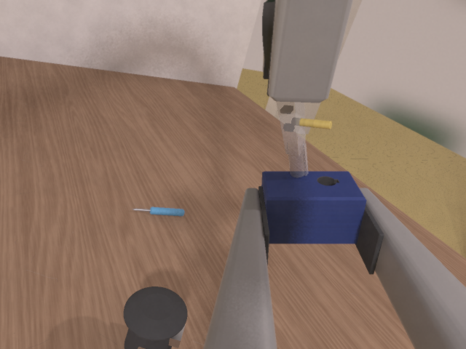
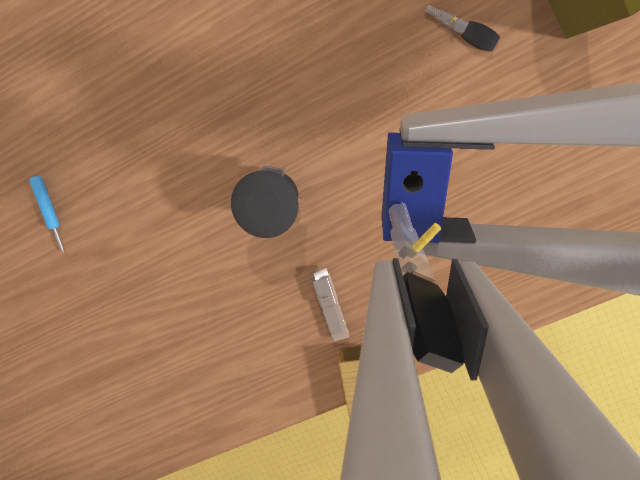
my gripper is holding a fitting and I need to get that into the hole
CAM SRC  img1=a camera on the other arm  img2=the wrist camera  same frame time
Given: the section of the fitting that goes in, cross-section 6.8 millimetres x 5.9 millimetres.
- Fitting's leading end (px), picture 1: (298, 173)
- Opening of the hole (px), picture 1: (326, 180)
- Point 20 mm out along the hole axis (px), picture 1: (334, 131)
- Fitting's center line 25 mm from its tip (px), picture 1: (292, 115)
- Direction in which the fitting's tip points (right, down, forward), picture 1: [0.19, 0.79, 0.59]
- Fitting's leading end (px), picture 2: (396, 210)
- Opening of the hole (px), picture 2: (413, 183)
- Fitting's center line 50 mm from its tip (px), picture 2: (429, 323)
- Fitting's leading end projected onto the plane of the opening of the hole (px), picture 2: (396, 209)
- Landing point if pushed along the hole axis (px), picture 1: (297, 174)
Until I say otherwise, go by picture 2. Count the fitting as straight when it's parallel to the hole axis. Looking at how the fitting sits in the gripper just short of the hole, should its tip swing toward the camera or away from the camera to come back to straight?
Its tip should swing 13° away from the camera.
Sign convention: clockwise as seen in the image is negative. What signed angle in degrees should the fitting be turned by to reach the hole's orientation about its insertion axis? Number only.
32
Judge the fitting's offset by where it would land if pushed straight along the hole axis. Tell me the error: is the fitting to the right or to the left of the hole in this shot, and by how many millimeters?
To the left, 7 millimeters
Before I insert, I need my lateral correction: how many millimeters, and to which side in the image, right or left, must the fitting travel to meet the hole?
7 mm, right
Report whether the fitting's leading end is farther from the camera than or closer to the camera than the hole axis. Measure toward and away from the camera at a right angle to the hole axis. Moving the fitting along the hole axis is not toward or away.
Farther
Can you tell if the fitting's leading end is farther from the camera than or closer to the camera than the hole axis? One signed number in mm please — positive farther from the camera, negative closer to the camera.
9
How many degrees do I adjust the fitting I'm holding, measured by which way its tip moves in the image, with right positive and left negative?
4°
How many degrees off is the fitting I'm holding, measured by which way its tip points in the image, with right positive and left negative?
-4°
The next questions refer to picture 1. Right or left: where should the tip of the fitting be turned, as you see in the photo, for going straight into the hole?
left
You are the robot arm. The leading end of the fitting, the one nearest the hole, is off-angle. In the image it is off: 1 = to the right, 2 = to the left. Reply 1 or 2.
1
